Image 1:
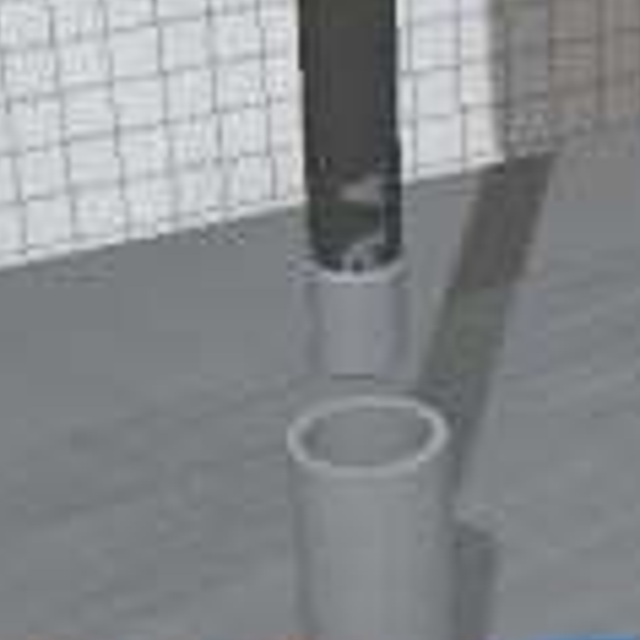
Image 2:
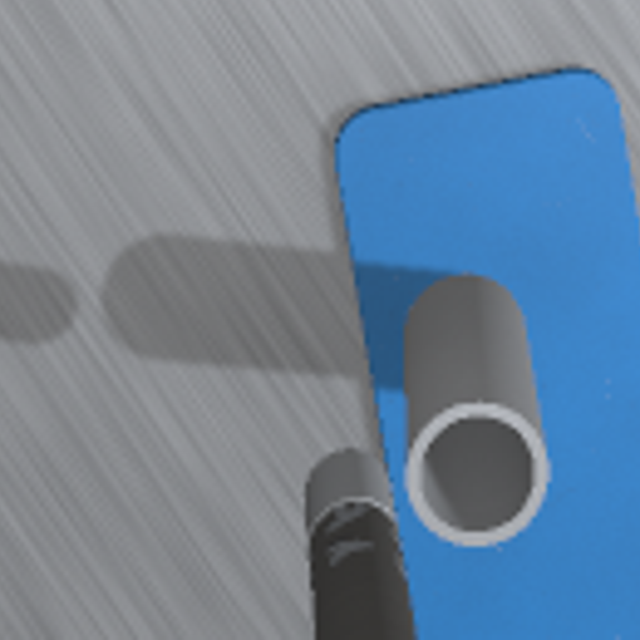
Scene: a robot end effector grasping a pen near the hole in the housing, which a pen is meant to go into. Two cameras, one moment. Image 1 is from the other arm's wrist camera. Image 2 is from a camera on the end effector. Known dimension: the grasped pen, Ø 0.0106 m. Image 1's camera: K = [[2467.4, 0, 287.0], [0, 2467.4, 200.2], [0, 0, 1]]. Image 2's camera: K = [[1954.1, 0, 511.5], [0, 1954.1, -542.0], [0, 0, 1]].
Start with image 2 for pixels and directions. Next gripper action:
Tilt the pen's back end 5 degrees left, pivoting on its leading end. Move the pen 16 mm right. Then push it straight in.
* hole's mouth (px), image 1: (367, 435)
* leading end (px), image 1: (359, 360)
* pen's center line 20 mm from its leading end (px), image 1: (353, 207)
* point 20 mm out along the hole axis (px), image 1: (355, 269)
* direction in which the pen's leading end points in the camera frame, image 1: [0.04, 0.88, 0.48]
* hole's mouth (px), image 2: (477, 474)
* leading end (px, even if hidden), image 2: (346, 489)
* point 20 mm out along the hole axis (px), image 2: (485, 561)
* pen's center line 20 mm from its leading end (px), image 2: (357, 572)
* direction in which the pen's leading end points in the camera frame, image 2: [-0.14, 0.06, 0.99]
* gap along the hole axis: 1 mm
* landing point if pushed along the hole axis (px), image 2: (347, 486)
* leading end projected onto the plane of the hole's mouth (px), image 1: (359, 365)

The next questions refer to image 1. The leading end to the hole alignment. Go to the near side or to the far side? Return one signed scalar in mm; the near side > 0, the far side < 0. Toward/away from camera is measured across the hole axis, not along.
16

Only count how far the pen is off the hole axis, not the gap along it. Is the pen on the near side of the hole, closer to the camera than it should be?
No
